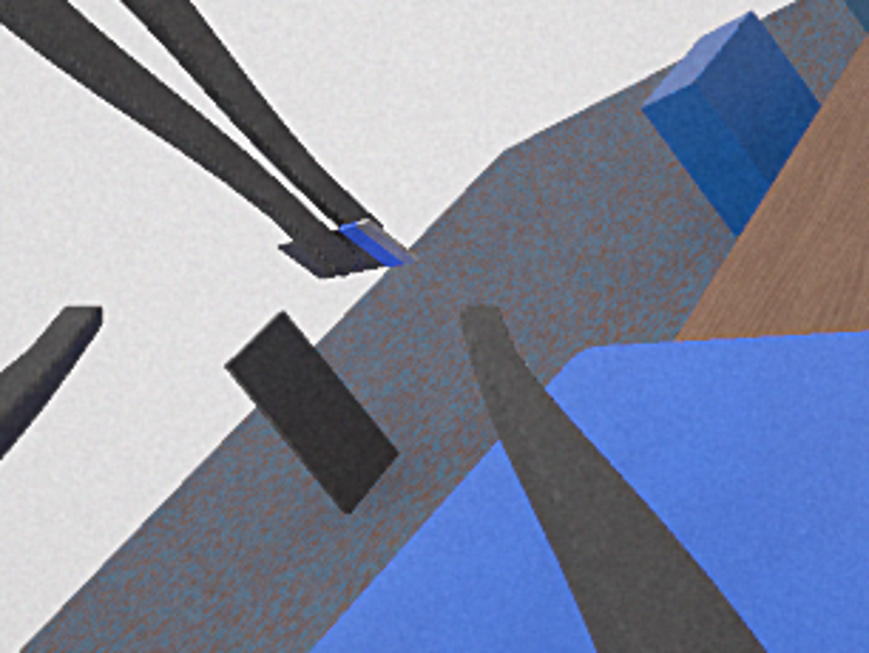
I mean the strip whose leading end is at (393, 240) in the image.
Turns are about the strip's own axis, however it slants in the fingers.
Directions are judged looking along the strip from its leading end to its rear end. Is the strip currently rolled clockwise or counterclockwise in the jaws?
Counterclockwise
